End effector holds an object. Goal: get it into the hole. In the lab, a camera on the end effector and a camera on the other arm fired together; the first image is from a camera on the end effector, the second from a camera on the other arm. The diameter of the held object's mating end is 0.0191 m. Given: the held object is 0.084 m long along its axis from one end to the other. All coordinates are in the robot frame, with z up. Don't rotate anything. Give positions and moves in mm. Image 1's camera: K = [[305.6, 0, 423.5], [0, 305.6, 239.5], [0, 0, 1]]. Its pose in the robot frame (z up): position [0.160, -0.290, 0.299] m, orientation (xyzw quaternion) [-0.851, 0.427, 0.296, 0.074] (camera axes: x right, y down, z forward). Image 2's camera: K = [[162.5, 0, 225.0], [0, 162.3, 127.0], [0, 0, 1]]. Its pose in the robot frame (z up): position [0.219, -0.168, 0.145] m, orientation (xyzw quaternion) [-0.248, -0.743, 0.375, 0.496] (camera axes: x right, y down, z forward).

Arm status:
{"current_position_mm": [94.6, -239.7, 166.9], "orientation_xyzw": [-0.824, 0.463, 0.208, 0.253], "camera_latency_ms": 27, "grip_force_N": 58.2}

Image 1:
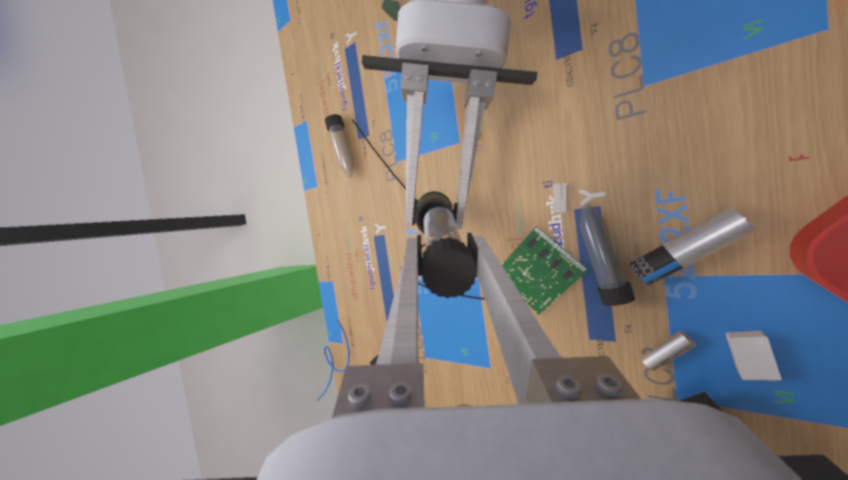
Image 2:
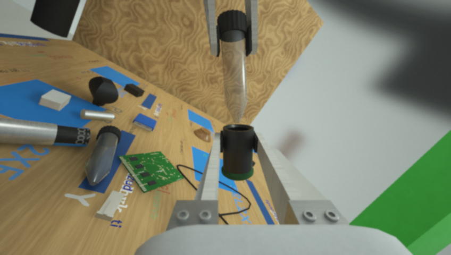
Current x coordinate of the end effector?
94.6 mm
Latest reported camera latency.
27 ms
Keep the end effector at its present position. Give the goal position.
[94.6, -239.7, 166.9]
